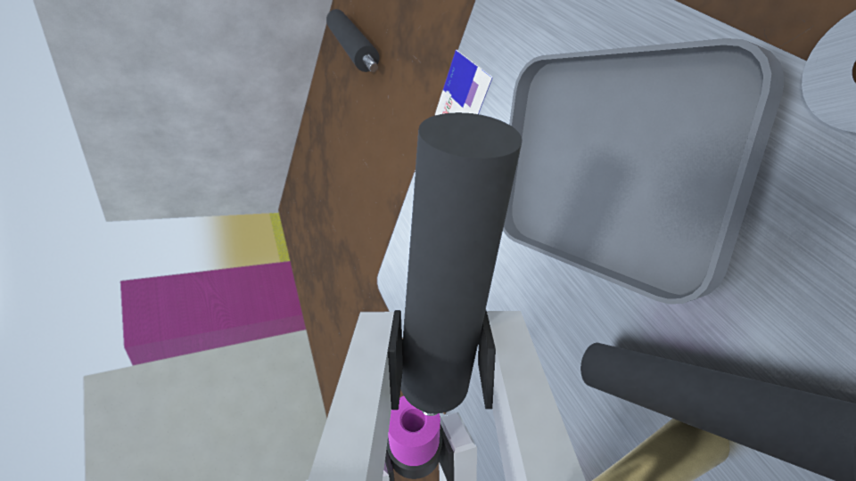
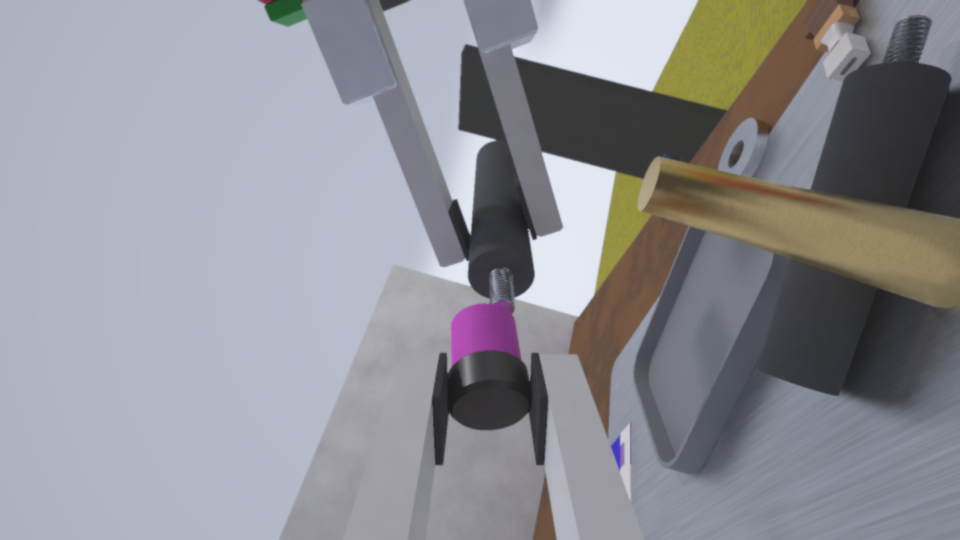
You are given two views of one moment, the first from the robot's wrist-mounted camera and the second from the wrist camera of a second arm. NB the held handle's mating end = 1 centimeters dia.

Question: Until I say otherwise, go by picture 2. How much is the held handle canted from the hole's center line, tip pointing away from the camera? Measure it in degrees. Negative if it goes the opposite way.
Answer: -1.5
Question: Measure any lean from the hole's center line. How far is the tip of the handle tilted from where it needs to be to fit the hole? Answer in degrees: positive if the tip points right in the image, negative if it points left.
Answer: -4.1°
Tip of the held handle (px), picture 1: (430, 405)
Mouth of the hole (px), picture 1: (413, 419)
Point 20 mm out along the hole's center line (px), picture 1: (412, 397)
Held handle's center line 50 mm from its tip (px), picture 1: (440, 335)
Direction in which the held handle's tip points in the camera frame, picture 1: [-0.07, 0.77, 0.64]
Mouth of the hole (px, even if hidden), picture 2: (483, 326)
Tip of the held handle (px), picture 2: (502, 309)
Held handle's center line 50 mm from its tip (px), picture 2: (499, 235)
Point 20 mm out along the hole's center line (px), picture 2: (479, 290)
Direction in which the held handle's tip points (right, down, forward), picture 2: [-0.01, 0.64, -0.77]
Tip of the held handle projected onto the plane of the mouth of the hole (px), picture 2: (504, 324)
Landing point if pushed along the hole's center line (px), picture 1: (430, 414)
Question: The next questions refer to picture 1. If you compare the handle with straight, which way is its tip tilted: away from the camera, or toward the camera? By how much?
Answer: Toward the camera, 2.3 degrees
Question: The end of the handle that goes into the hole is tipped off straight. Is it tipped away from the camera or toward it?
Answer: toward
